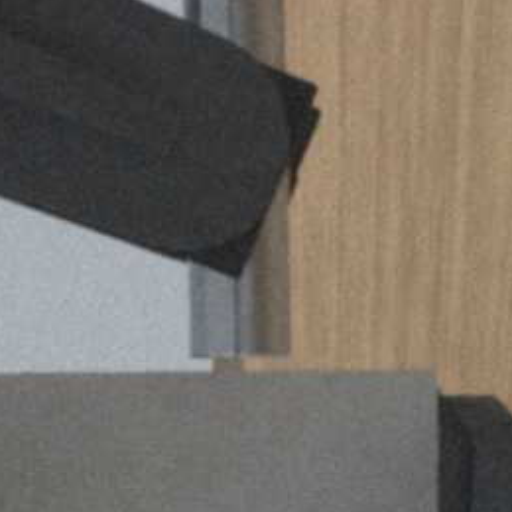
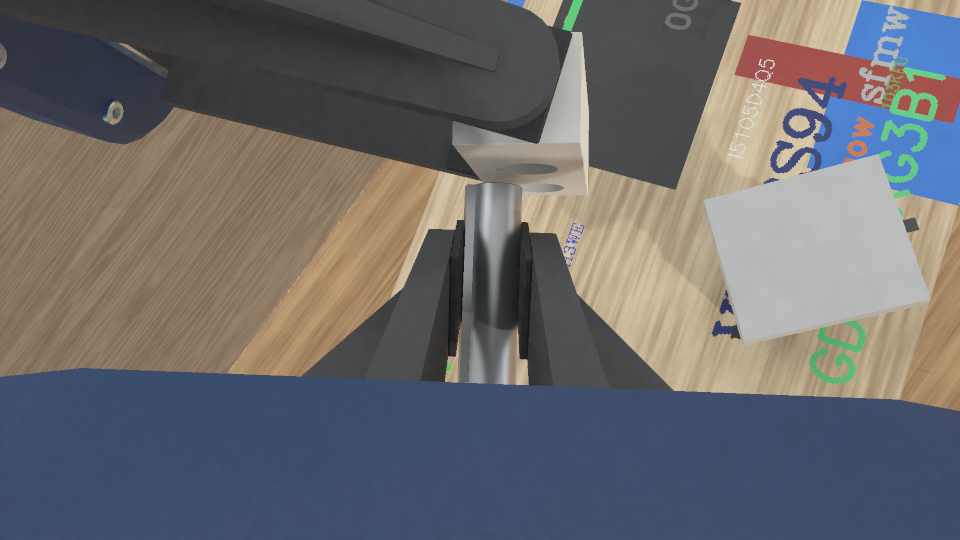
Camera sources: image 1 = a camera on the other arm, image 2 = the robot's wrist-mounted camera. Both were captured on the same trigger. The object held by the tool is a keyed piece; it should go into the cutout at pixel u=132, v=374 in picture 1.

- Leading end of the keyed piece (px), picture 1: (240, 357)
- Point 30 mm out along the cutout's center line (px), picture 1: (129, 28)
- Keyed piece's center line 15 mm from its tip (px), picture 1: (236, 176)
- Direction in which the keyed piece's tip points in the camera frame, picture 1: [0.02, 1.00, 0.04]
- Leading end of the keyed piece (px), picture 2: (498, 186)
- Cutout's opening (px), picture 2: (530, 169)
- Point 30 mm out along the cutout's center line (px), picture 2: (527, 354)
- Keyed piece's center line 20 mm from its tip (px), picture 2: (493, 301)
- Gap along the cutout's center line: 1.2 mm
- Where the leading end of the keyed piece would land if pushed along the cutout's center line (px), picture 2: (498, 180)
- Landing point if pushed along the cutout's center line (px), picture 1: (240, 371)
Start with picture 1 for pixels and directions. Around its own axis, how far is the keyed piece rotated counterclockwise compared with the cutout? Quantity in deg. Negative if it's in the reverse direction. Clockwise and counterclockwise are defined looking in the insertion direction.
-19.6
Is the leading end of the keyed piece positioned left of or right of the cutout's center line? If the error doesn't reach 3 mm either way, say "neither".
Right
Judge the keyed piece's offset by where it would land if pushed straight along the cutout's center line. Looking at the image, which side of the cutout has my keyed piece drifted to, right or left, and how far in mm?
Right, 9.2 mm
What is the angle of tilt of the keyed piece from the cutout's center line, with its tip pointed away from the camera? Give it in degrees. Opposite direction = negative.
0.7
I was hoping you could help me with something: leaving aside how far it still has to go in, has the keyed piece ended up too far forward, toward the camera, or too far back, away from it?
forward
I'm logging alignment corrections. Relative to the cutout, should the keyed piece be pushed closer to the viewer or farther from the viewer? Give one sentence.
It should be pushed farther from the viewer.
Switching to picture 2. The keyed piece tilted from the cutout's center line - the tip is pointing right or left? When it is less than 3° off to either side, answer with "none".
none
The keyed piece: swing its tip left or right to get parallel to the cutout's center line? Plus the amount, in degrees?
0.8° left
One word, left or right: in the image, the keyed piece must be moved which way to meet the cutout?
right
